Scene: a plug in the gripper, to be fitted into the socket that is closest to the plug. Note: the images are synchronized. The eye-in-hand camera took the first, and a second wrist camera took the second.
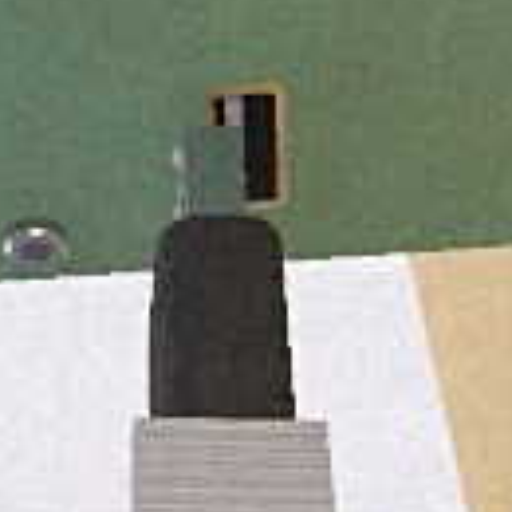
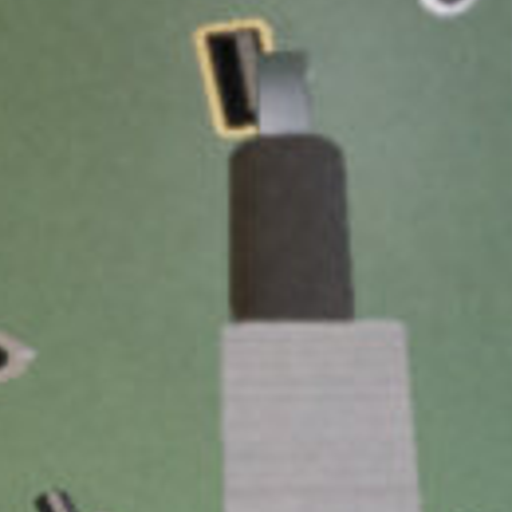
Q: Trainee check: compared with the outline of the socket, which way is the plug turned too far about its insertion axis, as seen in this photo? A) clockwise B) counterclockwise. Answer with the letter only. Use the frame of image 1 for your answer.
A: A

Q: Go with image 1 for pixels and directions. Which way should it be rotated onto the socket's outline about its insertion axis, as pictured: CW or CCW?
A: CCW

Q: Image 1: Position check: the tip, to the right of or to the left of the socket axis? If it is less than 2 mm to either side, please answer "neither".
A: Left

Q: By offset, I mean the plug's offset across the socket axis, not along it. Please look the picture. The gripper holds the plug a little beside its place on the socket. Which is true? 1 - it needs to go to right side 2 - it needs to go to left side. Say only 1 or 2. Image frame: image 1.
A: 1

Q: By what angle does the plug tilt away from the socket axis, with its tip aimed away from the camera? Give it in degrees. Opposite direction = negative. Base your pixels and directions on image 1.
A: 0.0
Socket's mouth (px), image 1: [246, 150]
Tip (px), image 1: [206, 177]
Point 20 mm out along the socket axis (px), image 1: [259, 341]
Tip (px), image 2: [280, 98]
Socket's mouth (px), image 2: [241, 80]
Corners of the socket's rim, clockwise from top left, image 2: [202, 32], [259, 25], [278, 124], [224, 130]
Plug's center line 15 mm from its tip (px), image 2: [286, 232]
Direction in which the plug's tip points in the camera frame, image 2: [0.00, -0.83, 0.55]
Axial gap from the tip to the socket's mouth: 2.7 mm
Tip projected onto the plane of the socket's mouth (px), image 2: [279, 76]
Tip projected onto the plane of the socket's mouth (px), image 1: [205, 152]
